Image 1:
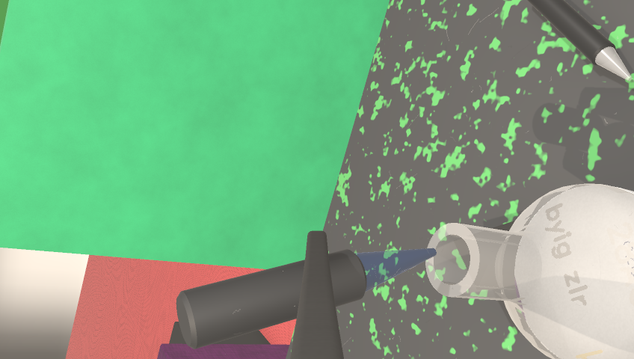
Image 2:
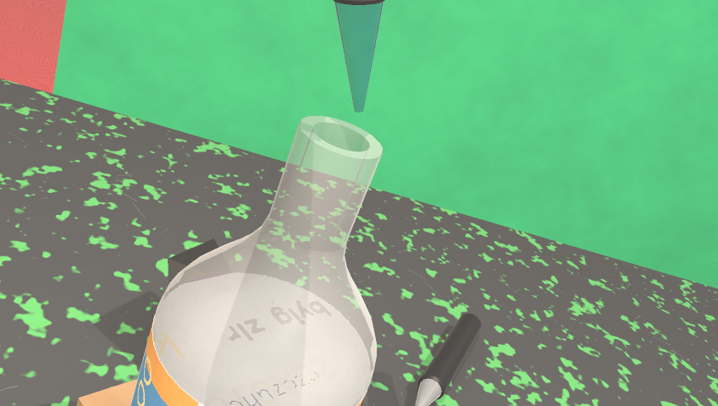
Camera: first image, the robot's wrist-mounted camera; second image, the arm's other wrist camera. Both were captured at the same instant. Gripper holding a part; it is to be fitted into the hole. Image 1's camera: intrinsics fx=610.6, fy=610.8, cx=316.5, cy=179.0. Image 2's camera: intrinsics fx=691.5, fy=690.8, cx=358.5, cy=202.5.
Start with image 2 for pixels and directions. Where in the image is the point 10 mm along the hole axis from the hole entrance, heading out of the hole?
(355, 98)
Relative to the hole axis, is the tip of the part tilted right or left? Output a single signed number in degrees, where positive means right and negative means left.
19
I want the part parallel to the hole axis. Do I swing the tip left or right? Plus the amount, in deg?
left, 19 degrees
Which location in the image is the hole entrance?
(341, 136)
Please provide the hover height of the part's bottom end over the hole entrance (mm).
7.5 mm
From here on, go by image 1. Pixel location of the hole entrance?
(451, 259)
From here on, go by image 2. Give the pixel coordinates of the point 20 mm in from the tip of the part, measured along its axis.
(358, 24)
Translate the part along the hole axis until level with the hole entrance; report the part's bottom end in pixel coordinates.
(348, 139)
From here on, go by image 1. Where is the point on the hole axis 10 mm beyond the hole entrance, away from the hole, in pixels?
(425, 256)
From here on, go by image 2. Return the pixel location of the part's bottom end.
(358, 110)
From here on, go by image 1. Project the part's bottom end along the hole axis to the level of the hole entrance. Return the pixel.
(453, 254)
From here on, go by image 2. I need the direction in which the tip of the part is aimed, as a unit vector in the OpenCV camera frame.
[0.00, 0.88, 0.47]
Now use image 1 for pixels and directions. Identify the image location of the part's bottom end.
(434, 251)
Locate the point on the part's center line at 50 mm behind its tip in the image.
(267, 298)
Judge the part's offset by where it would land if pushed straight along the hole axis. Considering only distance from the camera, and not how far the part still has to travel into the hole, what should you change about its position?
Move it farther from the camera
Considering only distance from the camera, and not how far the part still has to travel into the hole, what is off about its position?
It is too close to the camera
